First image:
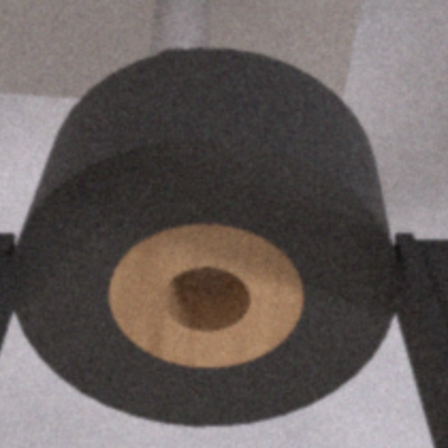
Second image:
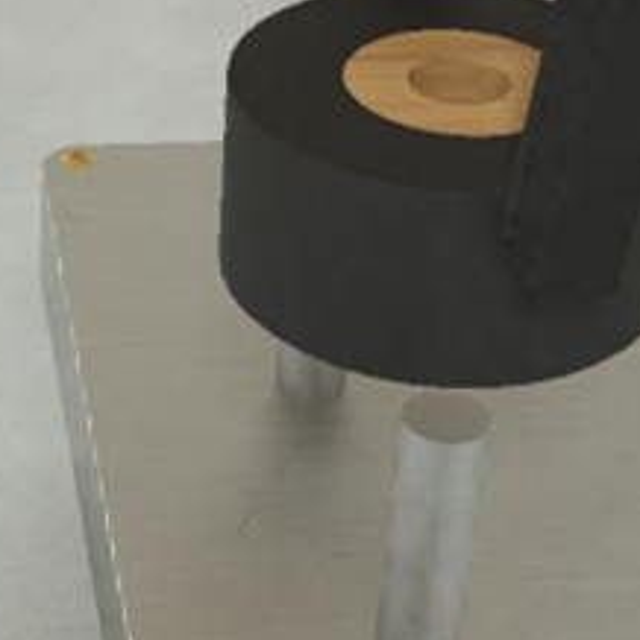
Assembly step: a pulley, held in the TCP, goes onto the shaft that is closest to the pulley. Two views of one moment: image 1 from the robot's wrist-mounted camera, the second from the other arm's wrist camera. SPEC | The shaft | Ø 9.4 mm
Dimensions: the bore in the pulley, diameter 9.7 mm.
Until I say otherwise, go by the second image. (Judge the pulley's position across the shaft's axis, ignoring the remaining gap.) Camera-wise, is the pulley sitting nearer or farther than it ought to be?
nearer
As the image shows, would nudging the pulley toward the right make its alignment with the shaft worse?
No
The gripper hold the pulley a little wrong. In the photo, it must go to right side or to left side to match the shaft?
Right side
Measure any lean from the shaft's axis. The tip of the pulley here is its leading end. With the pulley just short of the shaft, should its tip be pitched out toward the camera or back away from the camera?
Back away from the camera
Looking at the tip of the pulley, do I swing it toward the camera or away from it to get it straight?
Away
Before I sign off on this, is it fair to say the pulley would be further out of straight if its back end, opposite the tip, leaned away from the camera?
Yes
